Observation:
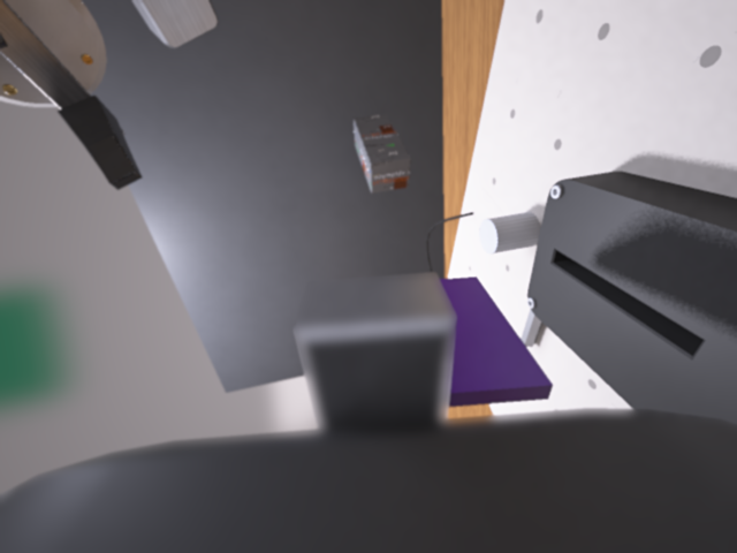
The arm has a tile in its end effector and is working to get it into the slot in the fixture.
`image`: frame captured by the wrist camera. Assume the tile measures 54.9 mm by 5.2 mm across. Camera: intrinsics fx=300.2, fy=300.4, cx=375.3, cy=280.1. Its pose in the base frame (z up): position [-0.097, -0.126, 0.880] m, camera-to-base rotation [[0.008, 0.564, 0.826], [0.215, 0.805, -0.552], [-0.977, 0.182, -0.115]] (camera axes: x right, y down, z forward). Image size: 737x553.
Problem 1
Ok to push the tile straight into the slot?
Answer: No. Swing the tile's tail end 7° toward the bottom of the picture and 4° nearer to the camera, pivoting on its leading end. Turn it 3° clockwise, as seen from its tail end. Move the tile 3 mm toward the top of the picture and 1 mm further from the camera. Then push it straight in.
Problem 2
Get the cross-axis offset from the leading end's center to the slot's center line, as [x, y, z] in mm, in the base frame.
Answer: [0.0, -3.2, 0.0]
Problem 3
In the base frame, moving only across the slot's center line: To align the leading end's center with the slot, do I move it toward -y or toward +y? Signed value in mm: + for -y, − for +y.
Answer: +3
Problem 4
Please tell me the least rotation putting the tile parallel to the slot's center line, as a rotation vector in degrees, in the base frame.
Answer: [-9, -1, 0]
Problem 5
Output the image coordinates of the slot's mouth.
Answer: (608, 292)
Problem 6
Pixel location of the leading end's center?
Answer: (504, 323)
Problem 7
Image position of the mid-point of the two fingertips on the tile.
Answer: (375, 319)
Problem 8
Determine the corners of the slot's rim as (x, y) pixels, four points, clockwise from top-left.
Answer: (554, 250), (701, 340), (690, 357), (551, 263)
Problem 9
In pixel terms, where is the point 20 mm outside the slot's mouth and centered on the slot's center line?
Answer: (556, 303)
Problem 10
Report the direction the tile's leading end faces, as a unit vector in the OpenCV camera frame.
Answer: [1.00, -0.07, 0.01]
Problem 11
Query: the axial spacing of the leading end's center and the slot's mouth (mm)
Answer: 40 mm
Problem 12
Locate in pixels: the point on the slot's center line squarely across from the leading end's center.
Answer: (500, 315)
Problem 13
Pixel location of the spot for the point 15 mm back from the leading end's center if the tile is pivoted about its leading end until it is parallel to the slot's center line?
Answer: (461, 332)
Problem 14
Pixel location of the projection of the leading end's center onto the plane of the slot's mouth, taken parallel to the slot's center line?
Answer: (614, 300)
